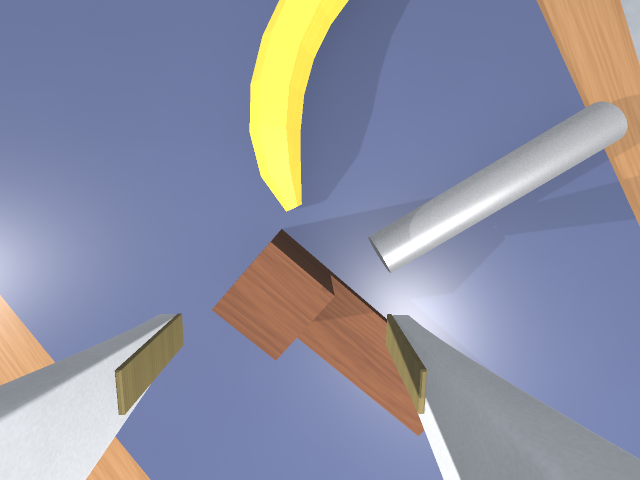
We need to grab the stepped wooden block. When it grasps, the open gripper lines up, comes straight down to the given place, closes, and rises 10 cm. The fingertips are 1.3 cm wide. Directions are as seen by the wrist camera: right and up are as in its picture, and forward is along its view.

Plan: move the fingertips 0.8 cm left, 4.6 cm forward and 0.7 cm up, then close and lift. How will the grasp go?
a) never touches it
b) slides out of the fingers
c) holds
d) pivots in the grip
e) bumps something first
c

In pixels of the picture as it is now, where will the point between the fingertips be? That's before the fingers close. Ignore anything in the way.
[280, 290]

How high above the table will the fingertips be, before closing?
3.2 cm

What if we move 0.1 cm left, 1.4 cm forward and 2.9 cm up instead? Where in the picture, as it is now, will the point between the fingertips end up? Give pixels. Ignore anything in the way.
[286, 250]

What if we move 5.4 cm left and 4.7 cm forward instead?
[192, 304]

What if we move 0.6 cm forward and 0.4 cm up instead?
[287, 314]

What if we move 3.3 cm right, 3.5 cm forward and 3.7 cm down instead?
[361, 385]
